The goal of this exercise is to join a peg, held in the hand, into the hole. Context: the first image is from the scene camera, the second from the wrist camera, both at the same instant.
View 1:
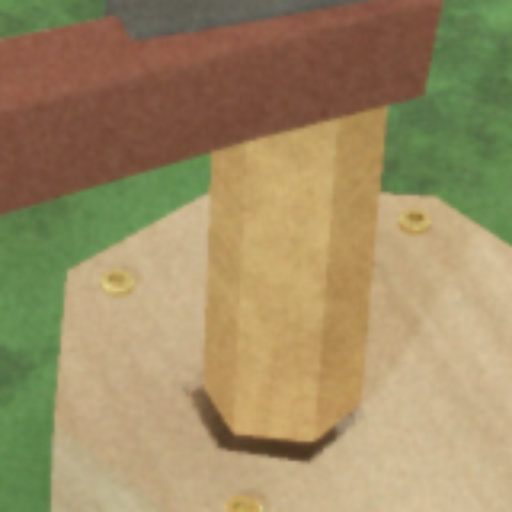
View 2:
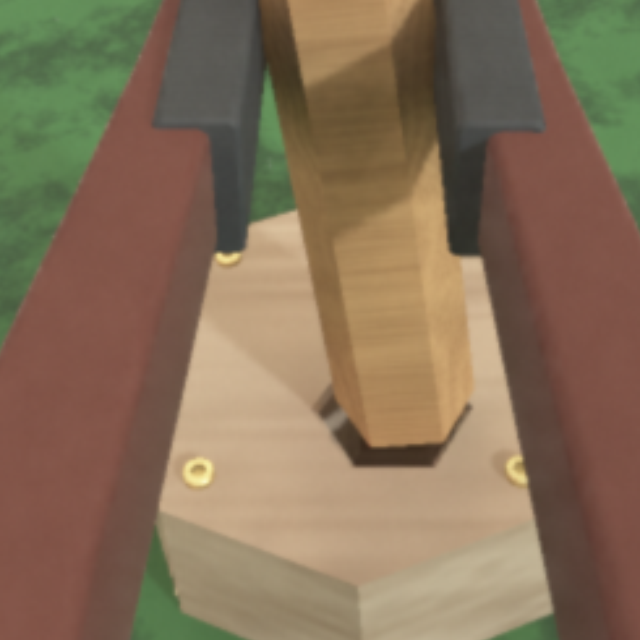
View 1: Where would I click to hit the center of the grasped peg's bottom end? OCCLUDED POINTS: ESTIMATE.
(281, 399)

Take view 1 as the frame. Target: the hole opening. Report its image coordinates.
(274, 401)

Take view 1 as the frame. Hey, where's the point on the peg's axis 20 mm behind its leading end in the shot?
(288, 281)

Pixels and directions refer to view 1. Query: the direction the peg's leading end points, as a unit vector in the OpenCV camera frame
[0.01, 0.77, 0.63]

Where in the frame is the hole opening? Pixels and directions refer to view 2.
(391, 408)

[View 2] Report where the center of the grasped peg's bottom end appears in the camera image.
(405, 398)

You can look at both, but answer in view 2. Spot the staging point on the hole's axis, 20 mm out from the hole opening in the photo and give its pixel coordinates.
(387, 318)

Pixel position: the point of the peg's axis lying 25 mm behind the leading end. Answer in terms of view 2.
(387, 284)

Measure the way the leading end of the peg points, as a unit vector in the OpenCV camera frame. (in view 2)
[0.15, 0.82, 0.56]

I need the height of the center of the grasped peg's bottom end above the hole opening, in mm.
2.3

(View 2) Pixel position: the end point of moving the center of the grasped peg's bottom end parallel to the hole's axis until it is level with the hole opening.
(405, 408)

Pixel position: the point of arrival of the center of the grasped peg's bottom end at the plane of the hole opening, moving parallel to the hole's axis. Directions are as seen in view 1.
(279, 412)

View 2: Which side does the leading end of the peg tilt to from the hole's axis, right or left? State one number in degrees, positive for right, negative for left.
5

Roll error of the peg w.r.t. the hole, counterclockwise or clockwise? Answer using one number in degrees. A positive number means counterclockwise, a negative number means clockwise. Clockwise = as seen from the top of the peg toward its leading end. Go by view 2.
0

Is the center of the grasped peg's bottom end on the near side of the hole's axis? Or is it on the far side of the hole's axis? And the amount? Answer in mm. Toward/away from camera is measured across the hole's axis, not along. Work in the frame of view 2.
0.1 mm to the near side

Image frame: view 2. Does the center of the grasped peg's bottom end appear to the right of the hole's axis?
yes

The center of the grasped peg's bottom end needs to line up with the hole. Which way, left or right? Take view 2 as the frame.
left

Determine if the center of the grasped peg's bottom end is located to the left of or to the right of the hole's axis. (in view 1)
right
